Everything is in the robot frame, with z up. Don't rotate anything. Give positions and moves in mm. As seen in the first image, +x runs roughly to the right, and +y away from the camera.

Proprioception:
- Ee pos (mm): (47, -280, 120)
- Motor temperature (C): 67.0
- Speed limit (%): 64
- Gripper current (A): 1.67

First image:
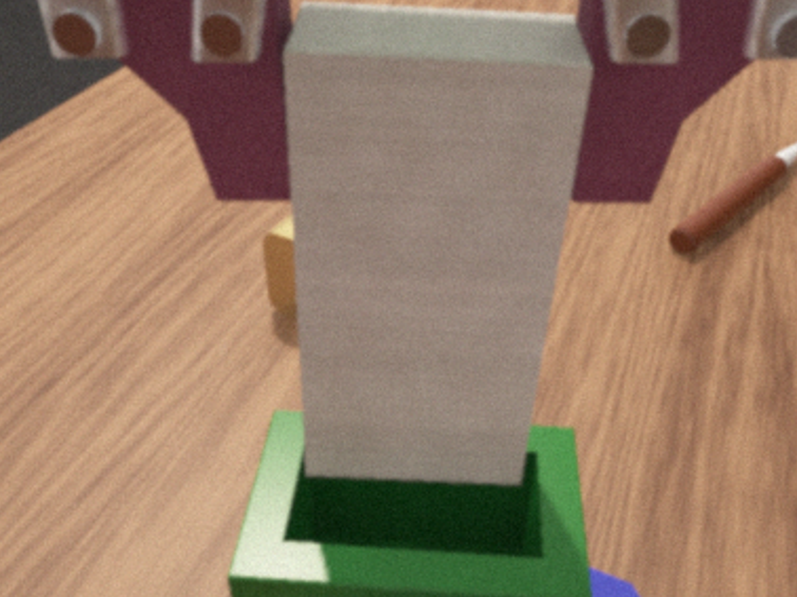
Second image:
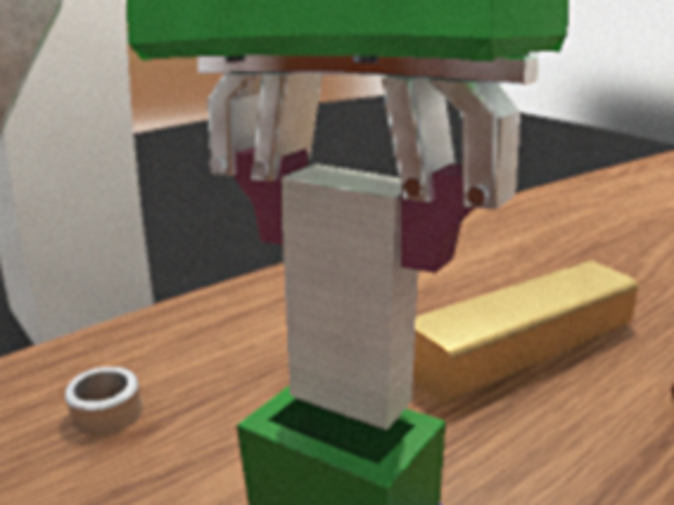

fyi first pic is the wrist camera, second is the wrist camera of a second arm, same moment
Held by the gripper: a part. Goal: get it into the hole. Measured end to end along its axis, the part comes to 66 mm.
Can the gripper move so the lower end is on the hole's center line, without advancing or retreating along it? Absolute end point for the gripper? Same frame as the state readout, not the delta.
(48, -287, 120)
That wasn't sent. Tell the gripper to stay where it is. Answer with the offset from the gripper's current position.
(0, 0, 0)
